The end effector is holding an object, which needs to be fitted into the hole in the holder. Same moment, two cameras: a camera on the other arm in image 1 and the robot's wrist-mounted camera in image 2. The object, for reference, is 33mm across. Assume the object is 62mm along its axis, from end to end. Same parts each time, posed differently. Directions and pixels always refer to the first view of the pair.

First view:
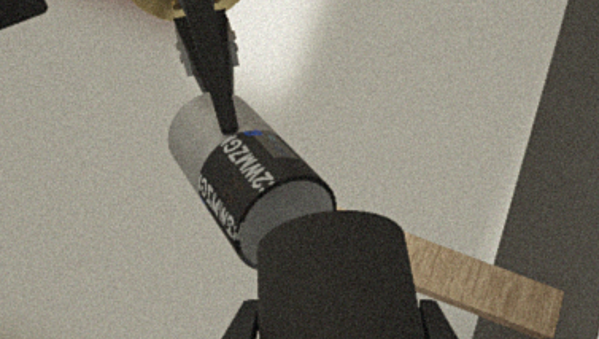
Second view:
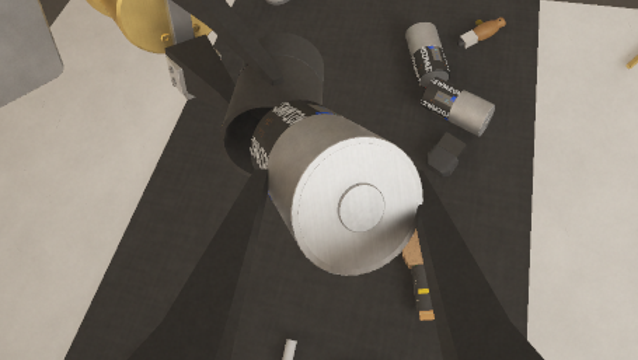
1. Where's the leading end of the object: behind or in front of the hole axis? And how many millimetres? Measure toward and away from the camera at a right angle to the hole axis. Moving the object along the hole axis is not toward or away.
12 mm behind
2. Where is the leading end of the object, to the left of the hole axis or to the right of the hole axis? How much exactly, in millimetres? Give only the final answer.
11 mm left
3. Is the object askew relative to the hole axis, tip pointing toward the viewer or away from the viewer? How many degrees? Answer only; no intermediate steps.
20° toward
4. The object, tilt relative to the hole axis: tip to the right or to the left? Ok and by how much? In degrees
25° right
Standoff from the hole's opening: 15 mm

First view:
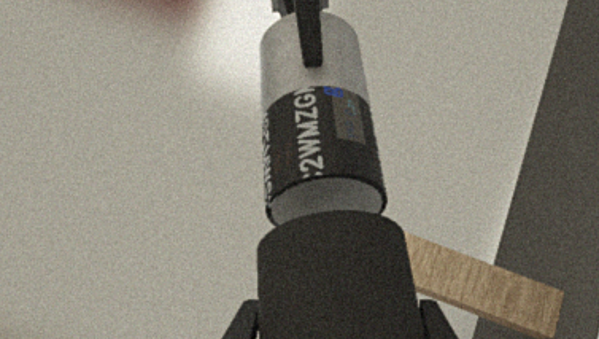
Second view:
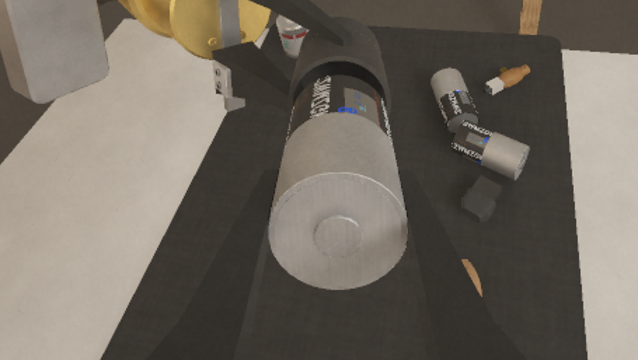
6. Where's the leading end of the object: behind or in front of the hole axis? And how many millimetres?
0 mm
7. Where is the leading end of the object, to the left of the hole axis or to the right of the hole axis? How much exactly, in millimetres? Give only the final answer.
0 mm
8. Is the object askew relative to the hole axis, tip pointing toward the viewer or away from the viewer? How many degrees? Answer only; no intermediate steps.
0°
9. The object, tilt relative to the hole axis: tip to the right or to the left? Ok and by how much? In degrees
0°
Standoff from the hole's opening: 12 mm

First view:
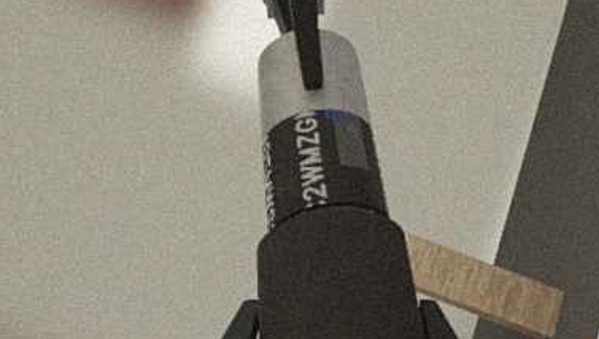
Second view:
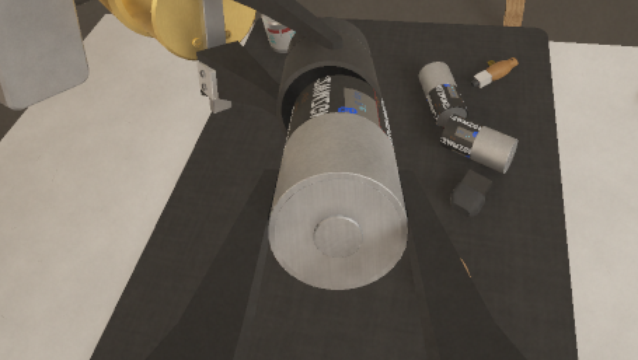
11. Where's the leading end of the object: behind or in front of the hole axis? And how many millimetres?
3 mm behind
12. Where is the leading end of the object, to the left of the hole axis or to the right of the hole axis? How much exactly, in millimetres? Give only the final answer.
0 mm
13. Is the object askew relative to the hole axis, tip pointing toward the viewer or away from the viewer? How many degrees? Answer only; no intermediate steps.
2° away
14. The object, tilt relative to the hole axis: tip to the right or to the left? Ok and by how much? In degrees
1° right
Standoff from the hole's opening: 6 mm

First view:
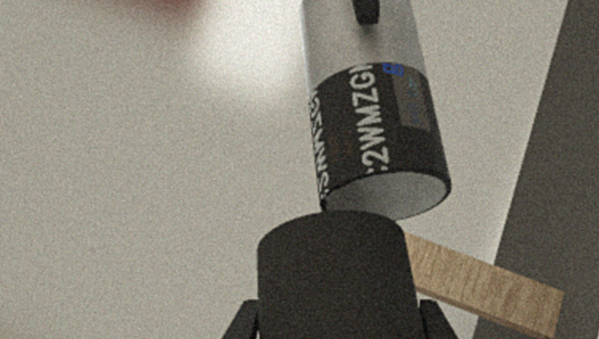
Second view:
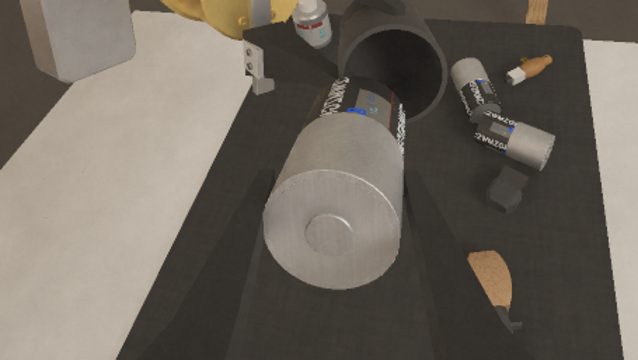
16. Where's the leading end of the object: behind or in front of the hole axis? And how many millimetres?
11 mm in front
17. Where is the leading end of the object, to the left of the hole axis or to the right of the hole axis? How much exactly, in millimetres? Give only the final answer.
15 mm right
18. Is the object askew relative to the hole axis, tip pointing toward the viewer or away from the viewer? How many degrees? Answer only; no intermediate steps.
8° away
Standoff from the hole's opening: 6 mm

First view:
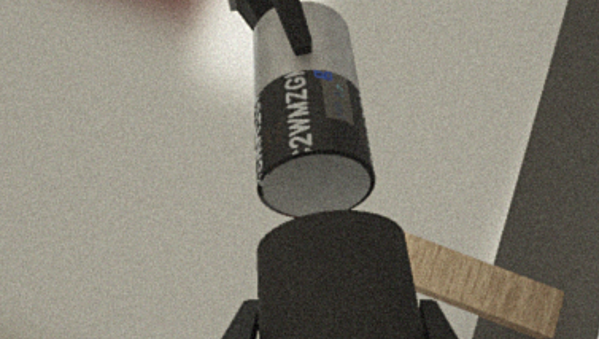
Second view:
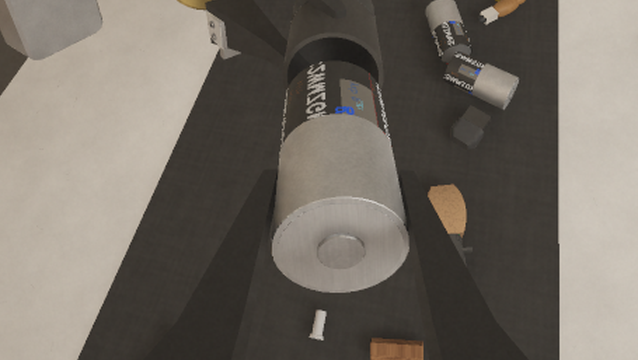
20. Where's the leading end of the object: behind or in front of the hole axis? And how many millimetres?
0 mm
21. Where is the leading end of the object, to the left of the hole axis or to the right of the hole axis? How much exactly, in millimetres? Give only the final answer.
2 mm left
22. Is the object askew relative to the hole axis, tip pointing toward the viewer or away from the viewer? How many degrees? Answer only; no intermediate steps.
2° toward
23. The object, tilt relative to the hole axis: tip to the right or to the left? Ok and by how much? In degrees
0°
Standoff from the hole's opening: 19 mm
